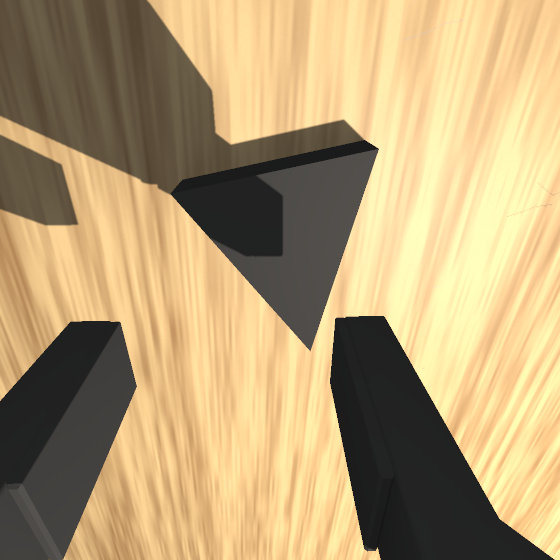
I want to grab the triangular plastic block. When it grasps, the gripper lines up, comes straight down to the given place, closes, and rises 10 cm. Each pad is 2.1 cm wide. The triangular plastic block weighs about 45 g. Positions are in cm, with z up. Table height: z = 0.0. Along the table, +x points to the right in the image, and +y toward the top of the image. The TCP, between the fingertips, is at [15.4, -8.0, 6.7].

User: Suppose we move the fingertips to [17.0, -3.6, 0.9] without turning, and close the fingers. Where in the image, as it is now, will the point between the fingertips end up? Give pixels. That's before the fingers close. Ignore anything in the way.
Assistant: [285, 132]

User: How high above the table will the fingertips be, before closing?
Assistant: 0.9 cm

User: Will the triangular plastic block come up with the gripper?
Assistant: No
